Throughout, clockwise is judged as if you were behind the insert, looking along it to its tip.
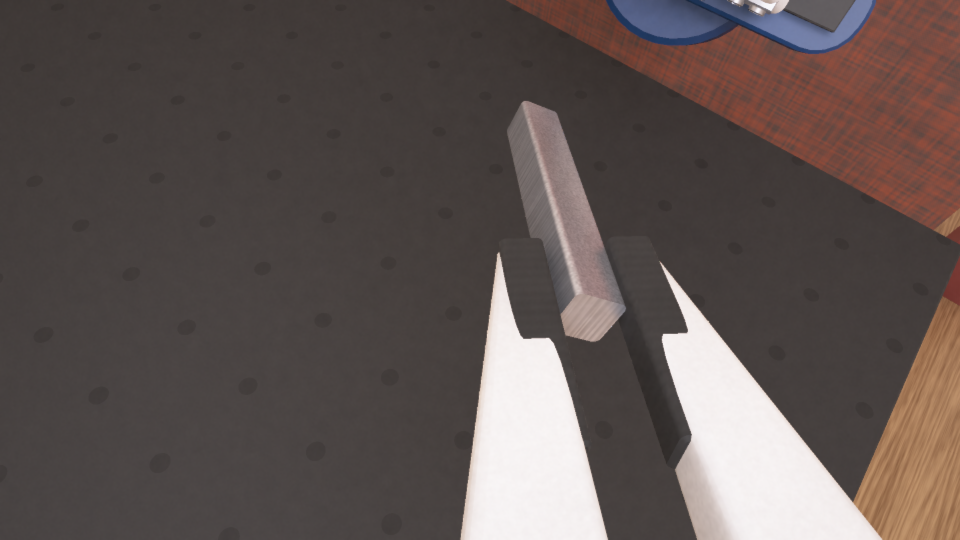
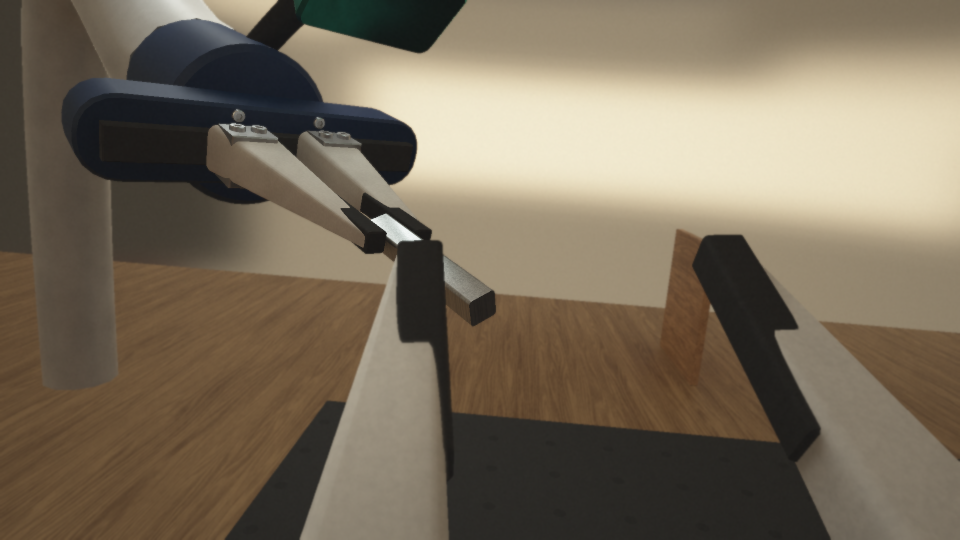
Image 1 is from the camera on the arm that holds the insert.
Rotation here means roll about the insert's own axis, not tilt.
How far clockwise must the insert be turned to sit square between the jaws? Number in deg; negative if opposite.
-22
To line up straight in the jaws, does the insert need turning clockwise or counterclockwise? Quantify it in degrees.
Counterclockwise, 22°
